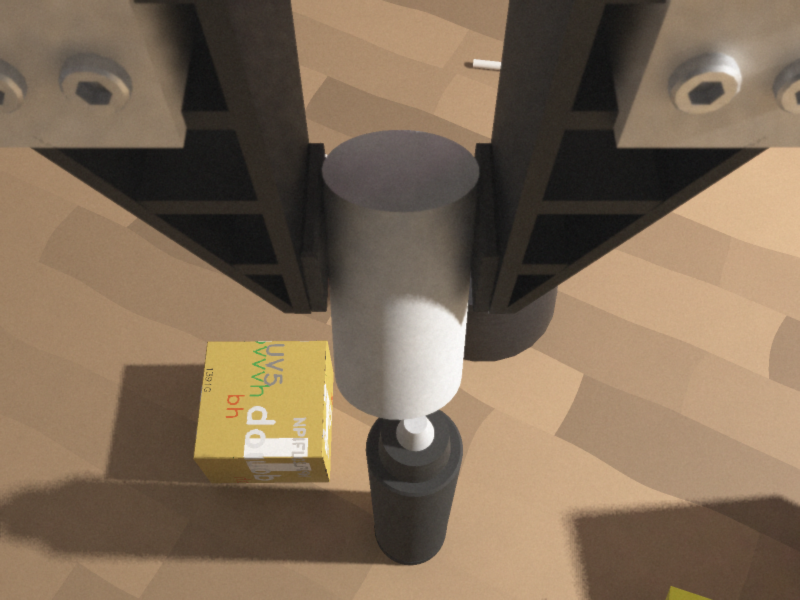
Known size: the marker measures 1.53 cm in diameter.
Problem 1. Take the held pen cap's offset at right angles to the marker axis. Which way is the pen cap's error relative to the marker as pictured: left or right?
Left
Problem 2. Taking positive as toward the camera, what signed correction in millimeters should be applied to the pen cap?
-4.1 mm
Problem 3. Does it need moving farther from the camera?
Yes.
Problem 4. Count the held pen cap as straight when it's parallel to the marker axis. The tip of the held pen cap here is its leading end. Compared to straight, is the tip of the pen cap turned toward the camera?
Yes
